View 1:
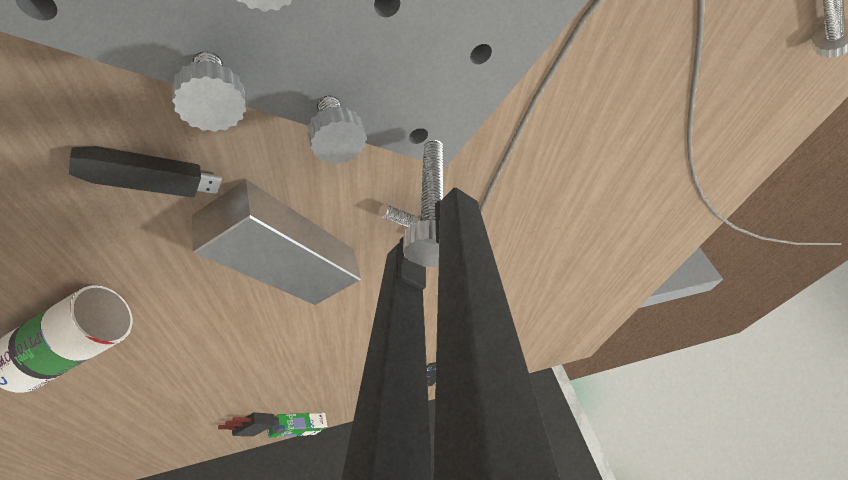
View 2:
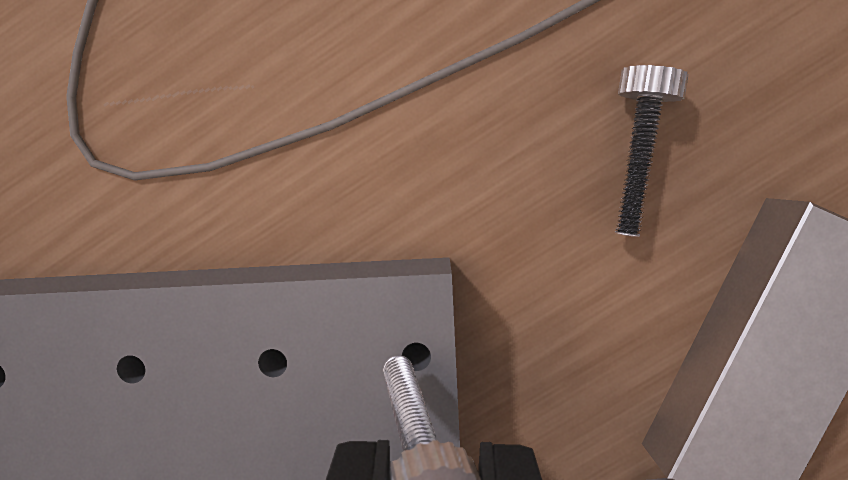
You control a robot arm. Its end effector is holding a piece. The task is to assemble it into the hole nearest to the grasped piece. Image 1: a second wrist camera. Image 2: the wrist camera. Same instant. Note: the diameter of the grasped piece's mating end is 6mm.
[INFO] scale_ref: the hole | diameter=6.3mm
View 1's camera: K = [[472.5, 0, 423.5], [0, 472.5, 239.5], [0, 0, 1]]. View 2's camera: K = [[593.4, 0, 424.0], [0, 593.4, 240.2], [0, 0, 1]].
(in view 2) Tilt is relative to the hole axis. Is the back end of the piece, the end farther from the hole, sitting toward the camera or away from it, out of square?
Away from it
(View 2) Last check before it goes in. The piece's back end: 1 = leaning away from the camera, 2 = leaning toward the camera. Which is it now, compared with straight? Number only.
1
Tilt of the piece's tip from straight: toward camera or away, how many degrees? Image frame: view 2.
Toward, 11°
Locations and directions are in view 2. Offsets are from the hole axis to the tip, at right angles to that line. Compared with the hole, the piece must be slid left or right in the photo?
Right
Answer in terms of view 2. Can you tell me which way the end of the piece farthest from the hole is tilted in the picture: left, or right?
Right
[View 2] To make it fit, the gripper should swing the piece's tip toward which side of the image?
Right
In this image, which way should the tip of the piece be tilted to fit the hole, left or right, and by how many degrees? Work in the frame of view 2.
Right, 14 degrees
